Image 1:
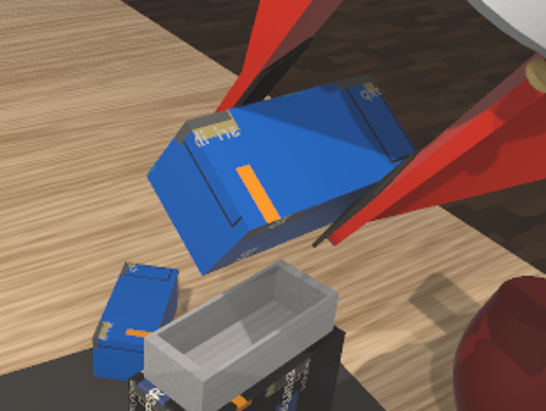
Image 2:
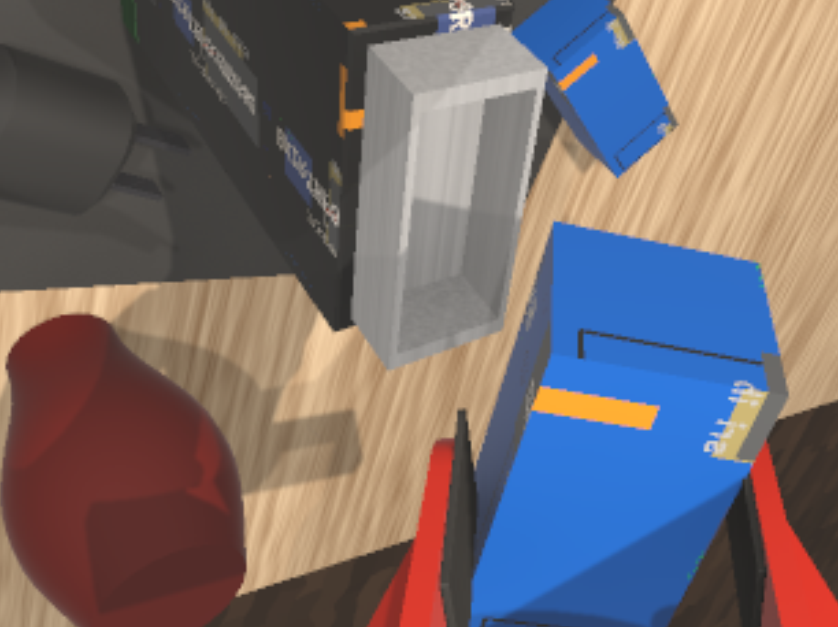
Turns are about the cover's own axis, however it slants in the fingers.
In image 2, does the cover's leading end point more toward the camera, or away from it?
away
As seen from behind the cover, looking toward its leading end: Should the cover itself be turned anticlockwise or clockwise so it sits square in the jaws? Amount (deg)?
anticlockwise, 17 deg
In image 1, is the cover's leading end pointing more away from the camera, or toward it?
away
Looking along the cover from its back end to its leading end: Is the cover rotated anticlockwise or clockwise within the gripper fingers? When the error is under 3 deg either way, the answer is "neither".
clockwise
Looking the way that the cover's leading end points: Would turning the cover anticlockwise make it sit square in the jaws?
yes
